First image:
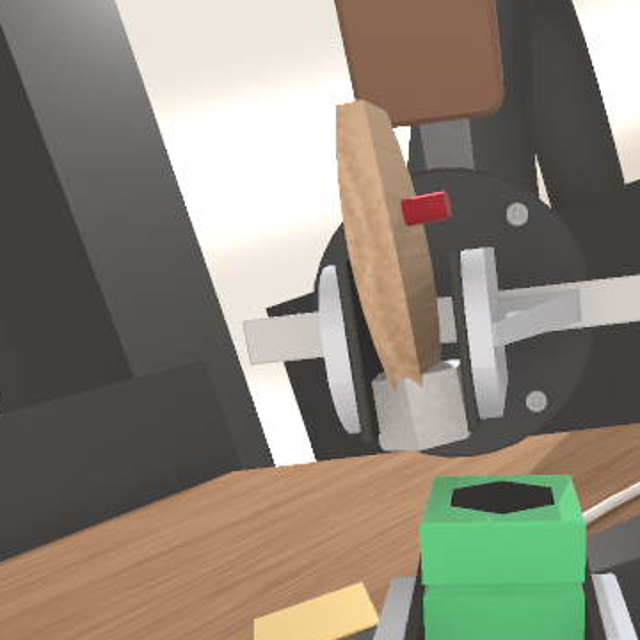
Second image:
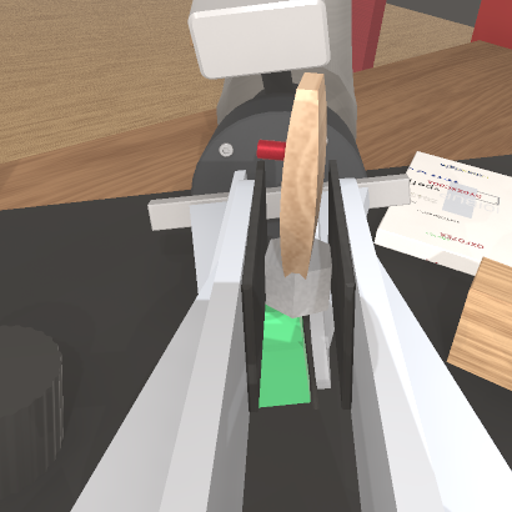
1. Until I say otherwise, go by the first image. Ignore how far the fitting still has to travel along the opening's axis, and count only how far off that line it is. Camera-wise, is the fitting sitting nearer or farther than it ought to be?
farther

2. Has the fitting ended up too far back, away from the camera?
Yes

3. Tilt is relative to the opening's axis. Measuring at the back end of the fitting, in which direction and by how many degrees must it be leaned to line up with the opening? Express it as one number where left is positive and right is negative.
-9°

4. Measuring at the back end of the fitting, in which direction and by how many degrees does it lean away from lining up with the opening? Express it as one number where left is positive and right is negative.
+9°

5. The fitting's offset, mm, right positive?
-9 mm

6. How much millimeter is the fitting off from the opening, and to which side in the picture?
9 mm to the left

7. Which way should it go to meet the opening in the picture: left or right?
Right
